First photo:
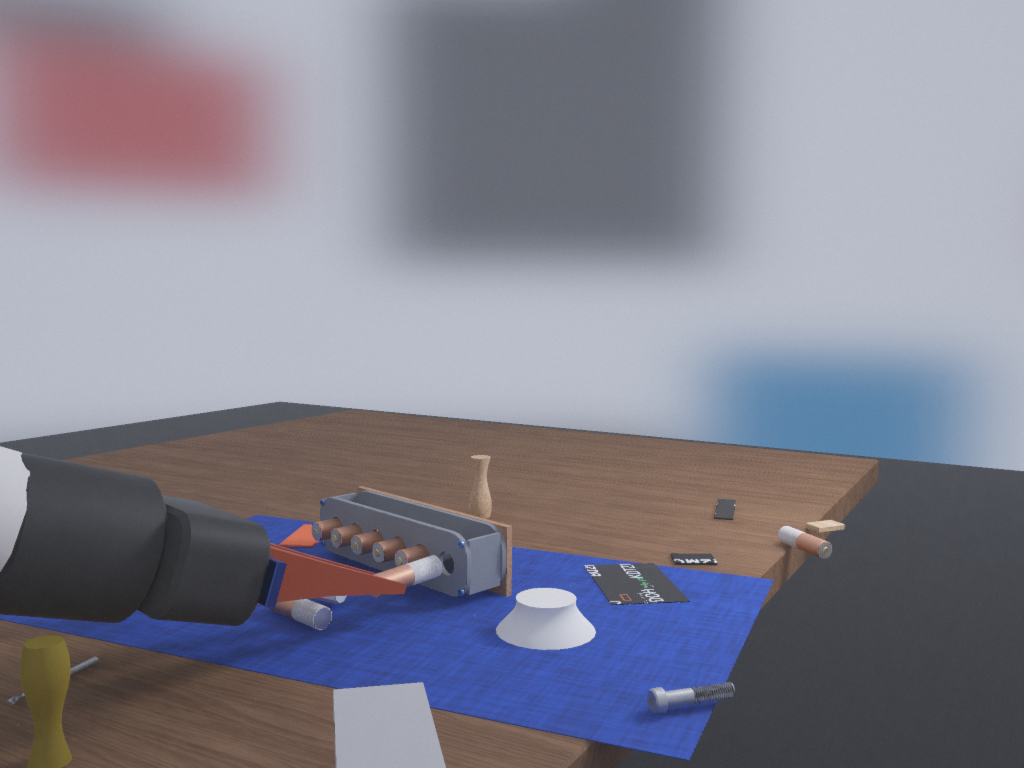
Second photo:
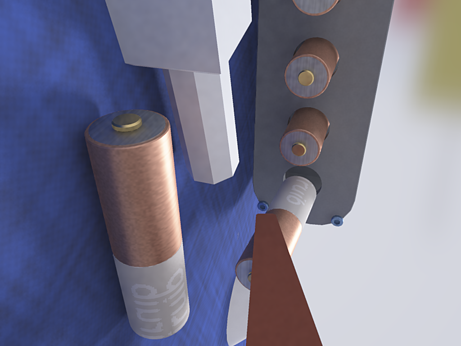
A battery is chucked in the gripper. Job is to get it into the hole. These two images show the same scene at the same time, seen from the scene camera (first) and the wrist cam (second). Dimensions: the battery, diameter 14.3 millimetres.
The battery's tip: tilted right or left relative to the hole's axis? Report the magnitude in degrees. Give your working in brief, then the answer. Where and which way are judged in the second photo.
Tip at x=298, y=191
20 mm back along its center line: x=284, y=220
If it were straight, that would be at x=287, y=221
The difference has a component of 3.5 px left
At about 2.84 px/mm, that's 3.5 / 2.84 = 1.2 mm
Its back end leans asin(1.2 / 20) = 3° that way, so its tip points right
So: Right, 3 deg
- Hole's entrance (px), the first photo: x=446, y=563
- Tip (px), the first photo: x=435, y=565
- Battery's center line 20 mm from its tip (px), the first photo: x=411, y=573
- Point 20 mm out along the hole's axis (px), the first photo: x=422, y=569
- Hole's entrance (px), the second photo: x=302, y=182
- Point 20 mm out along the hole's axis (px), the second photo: x=292, y=210
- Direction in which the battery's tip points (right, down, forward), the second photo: [0.38, -0.48, 0.79]
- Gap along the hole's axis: 8.1 mm
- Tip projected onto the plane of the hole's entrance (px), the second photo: x=302, y=180
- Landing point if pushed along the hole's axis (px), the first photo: x=445, y=563

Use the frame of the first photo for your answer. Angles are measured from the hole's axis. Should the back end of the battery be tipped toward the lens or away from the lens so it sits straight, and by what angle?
Toward the lens, 2°
